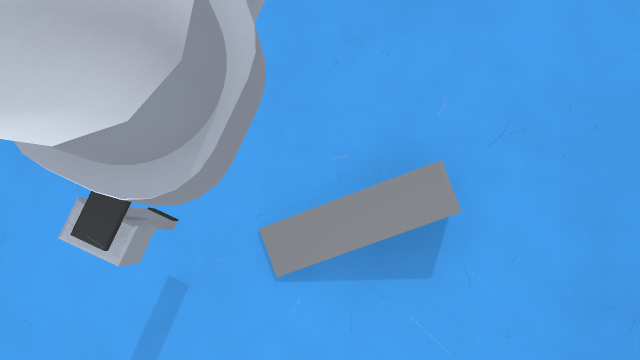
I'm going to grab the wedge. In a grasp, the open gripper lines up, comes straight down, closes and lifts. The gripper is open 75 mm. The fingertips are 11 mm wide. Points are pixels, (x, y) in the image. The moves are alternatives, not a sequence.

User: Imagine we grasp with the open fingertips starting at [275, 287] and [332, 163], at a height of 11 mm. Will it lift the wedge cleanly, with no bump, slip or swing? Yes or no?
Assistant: No

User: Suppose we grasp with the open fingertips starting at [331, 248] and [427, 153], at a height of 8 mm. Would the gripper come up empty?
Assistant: Yes.

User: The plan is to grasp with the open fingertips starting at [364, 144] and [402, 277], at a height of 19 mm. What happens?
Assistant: It's held firmly, and lifts cleanly.

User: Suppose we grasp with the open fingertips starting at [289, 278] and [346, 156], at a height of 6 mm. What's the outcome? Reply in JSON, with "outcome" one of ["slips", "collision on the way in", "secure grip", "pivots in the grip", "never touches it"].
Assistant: {"outcome": "slips"}

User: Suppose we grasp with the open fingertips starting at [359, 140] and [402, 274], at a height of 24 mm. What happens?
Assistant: It's held firmly, and lifts cleanly.

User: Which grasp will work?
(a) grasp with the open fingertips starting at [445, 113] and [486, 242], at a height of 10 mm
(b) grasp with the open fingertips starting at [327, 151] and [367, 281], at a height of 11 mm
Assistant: (b)

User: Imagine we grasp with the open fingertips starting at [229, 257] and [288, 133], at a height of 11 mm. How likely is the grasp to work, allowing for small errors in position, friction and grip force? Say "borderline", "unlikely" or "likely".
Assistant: unlikely

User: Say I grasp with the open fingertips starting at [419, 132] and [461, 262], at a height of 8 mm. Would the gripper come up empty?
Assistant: No

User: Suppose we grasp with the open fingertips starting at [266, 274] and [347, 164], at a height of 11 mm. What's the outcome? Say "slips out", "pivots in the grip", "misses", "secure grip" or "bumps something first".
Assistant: slips out

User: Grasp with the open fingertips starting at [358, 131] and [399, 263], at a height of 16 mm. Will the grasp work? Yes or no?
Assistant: Yes
